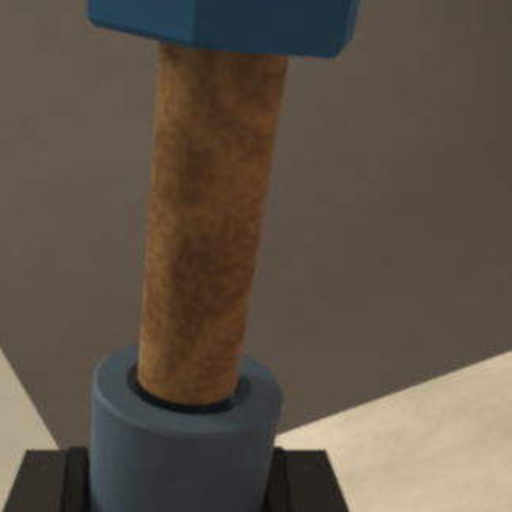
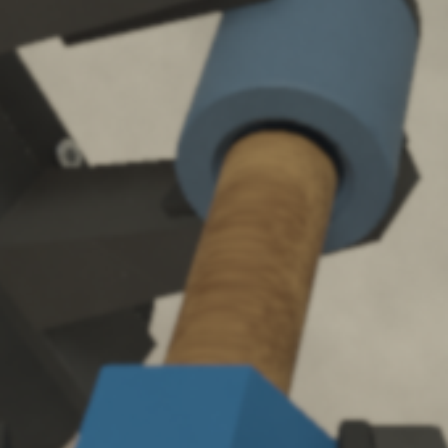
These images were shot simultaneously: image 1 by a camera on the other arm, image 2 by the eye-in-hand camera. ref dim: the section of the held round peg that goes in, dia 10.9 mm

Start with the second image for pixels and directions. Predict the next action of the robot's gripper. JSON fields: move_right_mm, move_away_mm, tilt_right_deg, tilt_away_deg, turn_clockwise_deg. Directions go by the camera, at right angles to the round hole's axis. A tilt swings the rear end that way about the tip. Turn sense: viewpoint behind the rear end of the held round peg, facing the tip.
{"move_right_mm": 0.3, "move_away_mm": 0.1, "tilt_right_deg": 0, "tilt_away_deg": 0, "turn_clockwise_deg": 0}
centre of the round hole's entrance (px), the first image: x=189, y=381
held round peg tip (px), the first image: x=187, y=378
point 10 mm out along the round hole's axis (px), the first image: x=198, y=295
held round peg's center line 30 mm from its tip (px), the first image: x=222, y=67
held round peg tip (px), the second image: x=278, y=179
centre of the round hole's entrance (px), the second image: x=282, y=177
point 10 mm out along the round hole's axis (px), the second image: x=263, y=249
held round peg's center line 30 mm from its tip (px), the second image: x=214, y=423
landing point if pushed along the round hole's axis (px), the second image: x=279, y=176
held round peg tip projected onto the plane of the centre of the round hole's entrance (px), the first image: x=187, y=381
